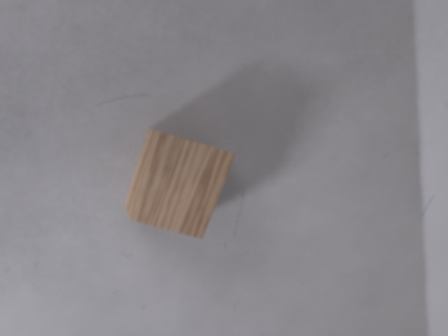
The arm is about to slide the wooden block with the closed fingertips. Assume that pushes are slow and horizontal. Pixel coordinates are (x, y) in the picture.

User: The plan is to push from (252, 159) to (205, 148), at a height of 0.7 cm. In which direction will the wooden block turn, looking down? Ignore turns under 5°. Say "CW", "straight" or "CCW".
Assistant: CCW
